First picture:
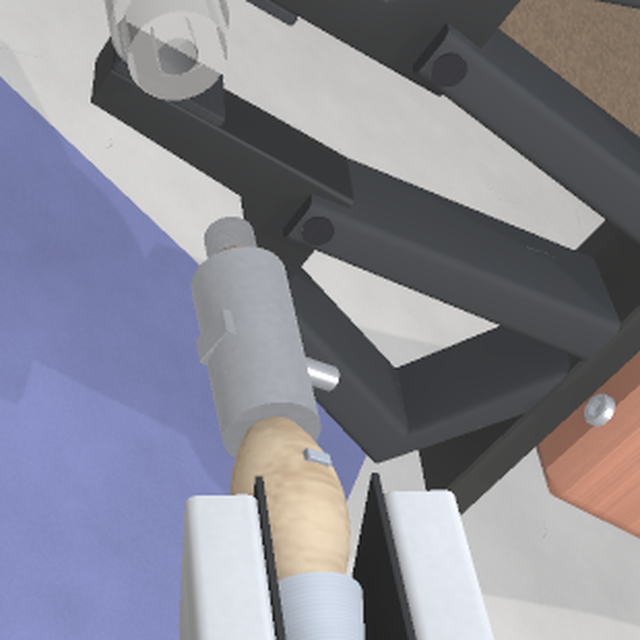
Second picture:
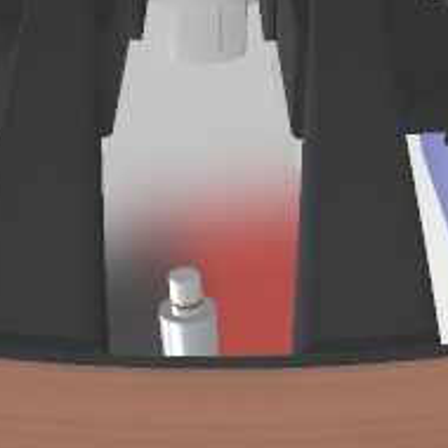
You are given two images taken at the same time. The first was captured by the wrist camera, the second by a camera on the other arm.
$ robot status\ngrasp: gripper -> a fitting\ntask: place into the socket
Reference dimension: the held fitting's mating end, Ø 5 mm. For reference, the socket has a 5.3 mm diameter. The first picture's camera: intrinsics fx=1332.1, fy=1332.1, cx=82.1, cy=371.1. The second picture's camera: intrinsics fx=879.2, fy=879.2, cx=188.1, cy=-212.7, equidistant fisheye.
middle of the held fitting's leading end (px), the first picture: [228, 234]
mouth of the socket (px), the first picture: [177, 56]
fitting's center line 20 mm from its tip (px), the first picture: [260, 383]
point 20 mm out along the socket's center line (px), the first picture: [200, 147]
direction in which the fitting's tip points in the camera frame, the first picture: [-0.08, -0.75, 0.66]
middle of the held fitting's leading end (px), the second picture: [184, 274]
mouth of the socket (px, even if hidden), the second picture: [202, 49]
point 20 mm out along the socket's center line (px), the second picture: [201, 172]
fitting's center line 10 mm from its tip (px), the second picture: [188, 324]
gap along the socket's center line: 40 mm
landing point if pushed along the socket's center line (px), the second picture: [184, 45]
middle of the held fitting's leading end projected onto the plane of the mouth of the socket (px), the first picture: [177, 34]

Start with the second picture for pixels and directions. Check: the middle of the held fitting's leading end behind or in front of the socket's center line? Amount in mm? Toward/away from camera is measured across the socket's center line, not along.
2 mm behind

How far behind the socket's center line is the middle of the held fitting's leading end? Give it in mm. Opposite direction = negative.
2

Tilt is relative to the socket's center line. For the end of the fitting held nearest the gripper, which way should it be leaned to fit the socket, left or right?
left

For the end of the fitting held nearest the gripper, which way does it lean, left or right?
right

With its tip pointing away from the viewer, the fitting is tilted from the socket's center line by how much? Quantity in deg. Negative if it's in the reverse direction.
2.4

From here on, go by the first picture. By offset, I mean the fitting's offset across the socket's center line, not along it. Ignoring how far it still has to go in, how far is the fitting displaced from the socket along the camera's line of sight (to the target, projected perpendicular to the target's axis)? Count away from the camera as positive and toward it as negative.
-3 mm
